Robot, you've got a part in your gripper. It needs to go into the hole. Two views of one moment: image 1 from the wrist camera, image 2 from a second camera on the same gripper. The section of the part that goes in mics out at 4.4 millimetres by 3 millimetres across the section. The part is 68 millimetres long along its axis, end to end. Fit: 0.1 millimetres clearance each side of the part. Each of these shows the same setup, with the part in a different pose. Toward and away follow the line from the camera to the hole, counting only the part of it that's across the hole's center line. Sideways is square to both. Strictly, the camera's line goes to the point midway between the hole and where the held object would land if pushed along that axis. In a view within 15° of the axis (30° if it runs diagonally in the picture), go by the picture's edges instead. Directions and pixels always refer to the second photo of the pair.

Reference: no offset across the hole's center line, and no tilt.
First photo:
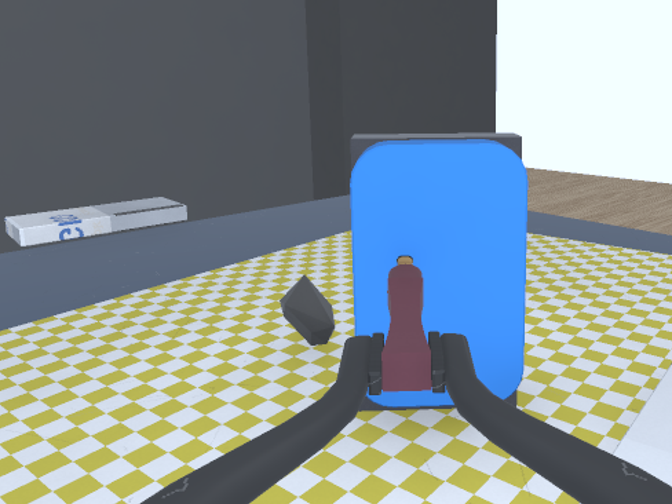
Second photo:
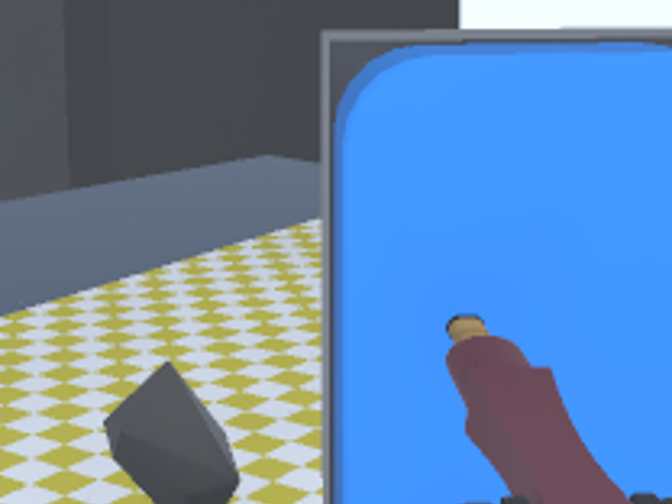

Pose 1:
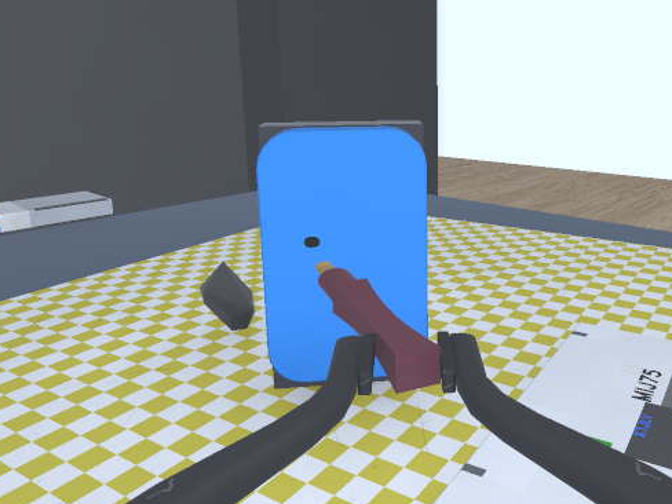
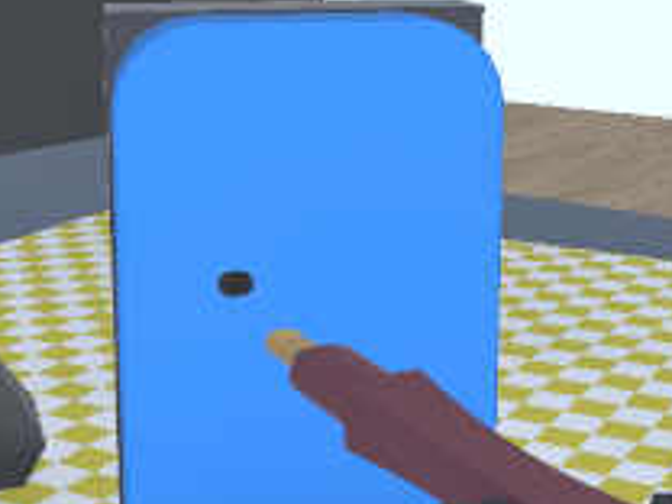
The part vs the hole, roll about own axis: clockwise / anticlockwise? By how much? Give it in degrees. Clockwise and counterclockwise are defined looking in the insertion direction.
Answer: 0°
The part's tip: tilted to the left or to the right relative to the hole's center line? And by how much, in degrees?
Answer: Left, 16°
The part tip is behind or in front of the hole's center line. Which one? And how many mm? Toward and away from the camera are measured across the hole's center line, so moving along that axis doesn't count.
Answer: Behind, 3.9 mm
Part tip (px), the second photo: [281, 340]
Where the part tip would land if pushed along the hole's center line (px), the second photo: [265, 302]
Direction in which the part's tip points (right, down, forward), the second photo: [-0.41, -0.17, 0.90]
